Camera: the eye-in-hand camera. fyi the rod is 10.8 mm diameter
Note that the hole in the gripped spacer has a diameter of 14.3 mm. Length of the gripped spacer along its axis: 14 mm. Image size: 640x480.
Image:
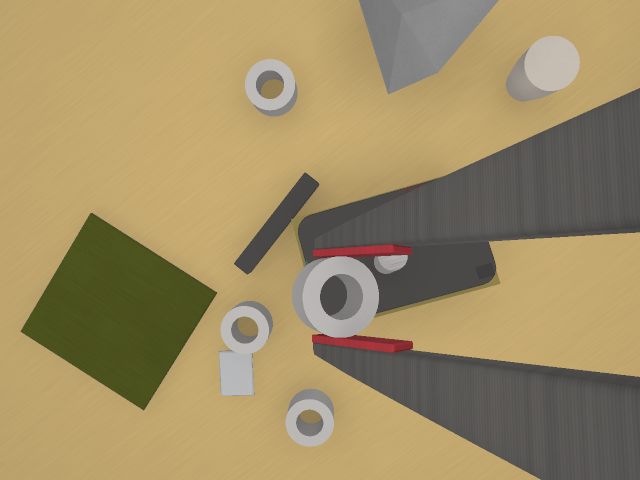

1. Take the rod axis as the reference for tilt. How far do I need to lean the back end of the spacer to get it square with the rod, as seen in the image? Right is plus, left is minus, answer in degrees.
-22°
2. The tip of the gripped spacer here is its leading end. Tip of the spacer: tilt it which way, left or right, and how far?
22° to the right
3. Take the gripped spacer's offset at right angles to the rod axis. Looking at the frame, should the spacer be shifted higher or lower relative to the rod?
Higher
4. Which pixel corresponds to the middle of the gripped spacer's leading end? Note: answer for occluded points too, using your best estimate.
(327,294)
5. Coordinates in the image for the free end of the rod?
(392,255)
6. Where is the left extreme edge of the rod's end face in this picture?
(377,255)
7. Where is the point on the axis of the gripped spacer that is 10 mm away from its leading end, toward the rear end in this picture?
(337,296)
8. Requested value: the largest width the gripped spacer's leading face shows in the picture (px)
74 px
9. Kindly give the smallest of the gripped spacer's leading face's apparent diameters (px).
70 px
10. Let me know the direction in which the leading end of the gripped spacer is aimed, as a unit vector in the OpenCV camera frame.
[-0.29, 0.08, 0.95]
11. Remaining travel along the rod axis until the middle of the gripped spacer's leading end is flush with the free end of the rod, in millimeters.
Can't tell exactly when looking along the axis: about 1 to 19 mm. A side view would settle it.
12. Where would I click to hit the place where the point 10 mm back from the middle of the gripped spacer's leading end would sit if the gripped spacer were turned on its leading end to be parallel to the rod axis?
(325,295)
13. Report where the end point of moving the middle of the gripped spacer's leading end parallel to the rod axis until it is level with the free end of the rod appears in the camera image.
(329,294)
